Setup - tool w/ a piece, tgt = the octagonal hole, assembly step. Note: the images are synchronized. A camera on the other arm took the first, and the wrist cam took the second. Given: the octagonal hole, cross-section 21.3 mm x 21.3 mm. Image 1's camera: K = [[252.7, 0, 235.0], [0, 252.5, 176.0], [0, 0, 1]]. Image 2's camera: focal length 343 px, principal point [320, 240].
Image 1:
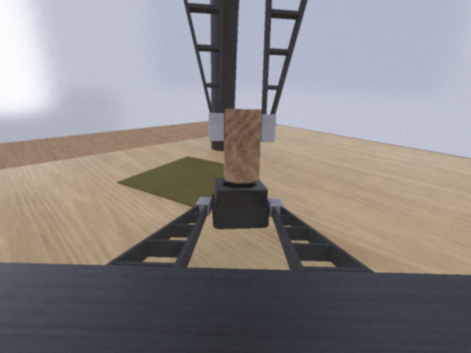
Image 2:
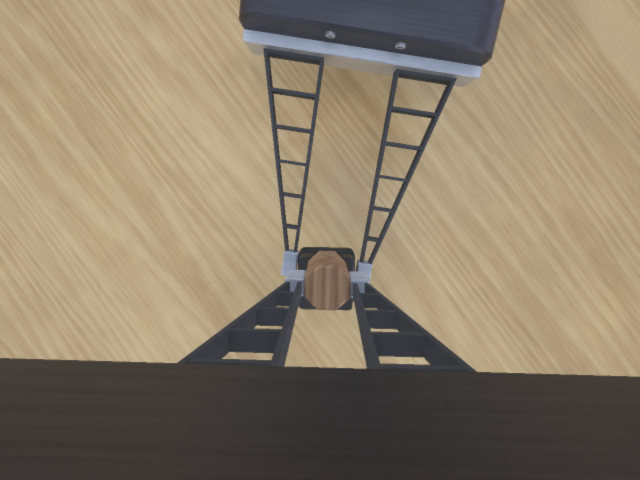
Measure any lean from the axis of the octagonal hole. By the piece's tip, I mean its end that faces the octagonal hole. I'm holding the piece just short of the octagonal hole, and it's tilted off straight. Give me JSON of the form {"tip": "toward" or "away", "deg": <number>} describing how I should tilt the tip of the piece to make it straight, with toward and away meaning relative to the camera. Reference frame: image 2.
{"tip": "toward", "deg": 2}
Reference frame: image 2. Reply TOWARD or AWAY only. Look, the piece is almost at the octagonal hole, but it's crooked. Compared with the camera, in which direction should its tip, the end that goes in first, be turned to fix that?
TOWARD
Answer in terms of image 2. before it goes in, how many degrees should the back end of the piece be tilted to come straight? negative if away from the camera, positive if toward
-2°
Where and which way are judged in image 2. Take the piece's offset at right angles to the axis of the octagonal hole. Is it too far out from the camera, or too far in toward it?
Too far in toward the camera, 10.5 mm.
